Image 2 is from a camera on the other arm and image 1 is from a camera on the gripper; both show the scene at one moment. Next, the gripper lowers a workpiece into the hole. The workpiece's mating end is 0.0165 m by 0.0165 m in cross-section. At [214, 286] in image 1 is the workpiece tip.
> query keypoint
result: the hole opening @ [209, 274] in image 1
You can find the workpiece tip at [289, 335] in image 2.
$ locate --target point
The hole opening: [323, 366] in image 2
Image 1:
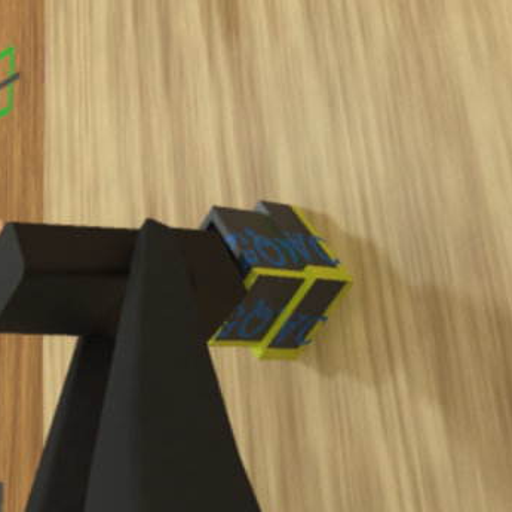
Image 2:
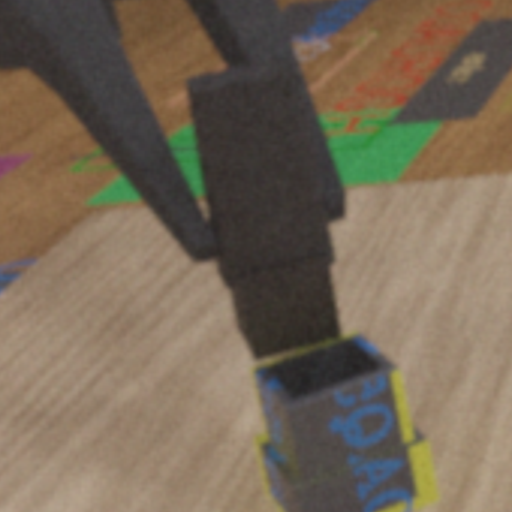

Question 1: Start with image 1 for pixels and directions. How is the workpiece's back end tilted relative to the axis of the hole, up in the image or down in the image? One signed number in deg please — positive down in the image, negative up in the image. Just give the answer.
+1
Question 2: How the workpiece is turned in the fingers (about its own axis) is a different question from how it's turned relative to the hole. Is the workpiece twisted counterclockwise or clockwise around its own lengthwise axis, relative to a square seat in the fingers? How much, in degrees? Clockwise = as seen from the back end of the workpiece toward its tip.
Clockwise, 6°
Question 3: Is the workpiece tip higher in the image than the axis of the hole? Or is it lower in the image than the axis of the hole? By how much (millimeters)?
Lower, 2.6 mm
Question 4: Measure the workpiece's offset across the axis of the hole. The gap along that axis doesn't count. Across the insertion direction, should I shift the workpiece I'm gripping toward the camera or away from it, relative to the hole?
I should shift it away from the camera.
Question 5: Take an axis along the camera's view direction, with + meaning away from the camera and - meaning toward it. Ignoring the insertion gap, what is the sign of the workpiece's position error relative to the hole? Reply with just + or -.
-
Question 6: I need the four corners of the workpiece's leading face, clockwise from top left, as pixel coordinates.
[218, 234], [248, 292], [210, 340], [182, 281]
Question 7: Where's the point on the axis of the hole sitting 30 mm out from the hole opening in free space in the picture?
[99, 265]
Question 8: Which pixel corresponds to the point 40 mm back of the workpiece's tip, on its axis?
[50, 279]
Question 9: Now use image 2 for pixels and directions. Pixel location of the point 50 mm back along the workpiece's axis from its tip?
[241, 79]
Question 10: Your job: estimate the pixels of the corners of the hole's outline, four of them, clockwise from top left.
[264, 366], [351, 336], [384, 366], [293, 399]
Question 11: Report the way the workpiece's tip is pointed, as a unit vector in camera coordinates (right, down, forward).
[0.11, 0.95, 0.29]
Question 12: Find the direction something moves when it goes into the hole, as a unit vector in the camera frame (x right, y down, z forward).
[0.14, 0.94, 0.30]
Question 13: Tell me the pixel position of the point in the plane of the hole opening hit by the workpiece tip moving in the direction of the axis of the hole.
[295, 359]
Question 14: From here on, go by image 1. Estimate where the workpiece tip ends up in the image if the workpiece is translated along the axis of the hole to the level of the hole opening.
[231, 288]
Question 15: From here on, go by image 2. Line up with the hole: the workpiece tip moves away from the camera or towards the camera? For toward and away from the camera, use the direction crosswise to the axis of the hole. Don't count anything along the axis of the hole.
Towards
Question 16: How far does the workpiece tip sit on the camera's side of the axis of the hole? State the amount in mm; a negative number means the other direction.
-6.3
